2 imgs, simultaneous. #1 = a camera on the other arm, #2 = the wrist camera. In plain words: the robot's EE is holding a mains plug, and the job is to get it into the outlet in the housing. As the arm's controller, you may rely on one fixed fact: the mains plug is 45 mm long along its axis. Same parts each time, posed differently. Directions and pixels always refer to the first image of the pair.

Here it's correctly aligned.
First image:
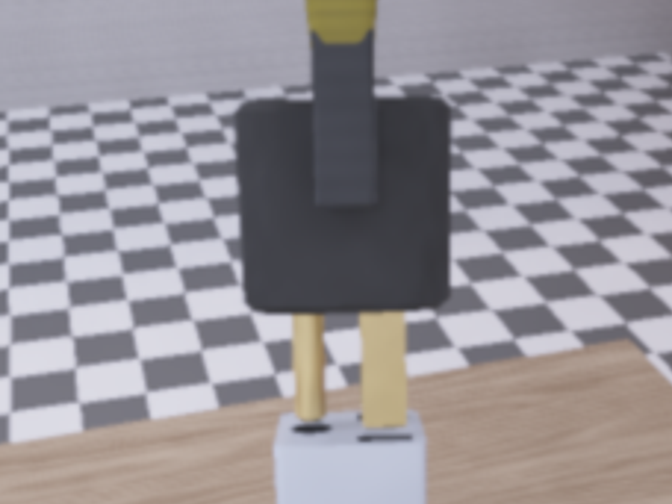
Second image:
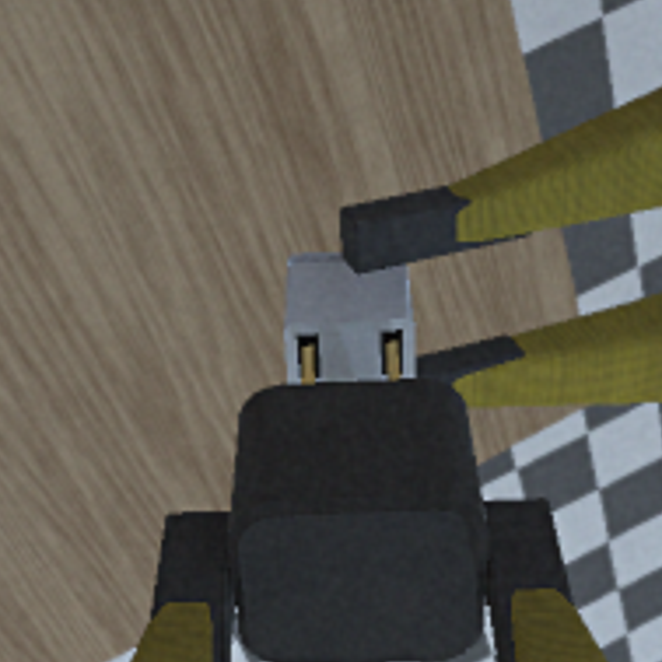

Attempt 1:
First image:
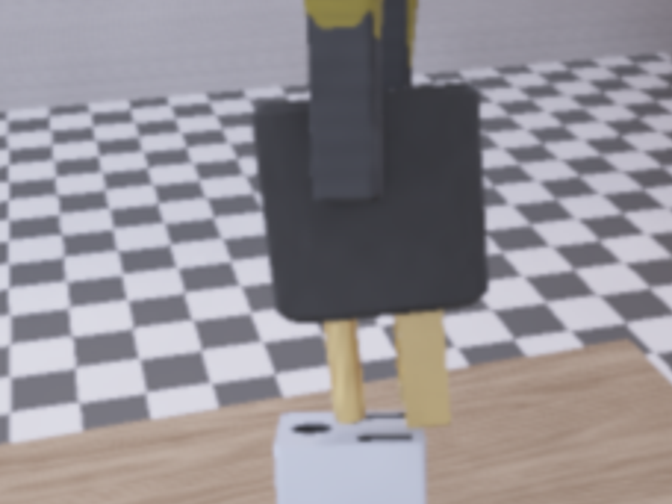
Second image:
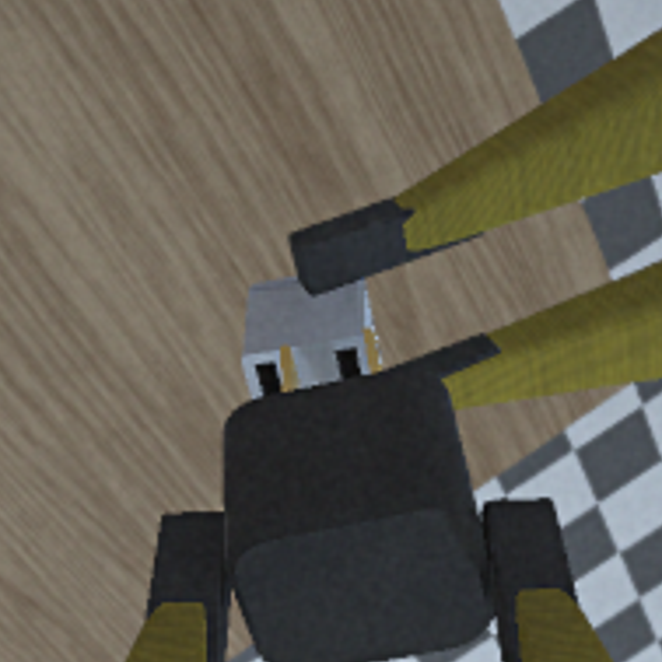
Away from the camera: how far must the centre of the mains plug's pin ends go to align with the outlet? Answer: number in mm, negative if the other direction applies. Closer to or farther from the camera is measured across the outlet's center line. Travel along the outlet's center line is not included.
4.2
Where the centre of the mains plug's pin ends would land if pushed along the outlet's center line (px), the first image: [390, 434]
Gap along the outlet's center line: 2.7 mm
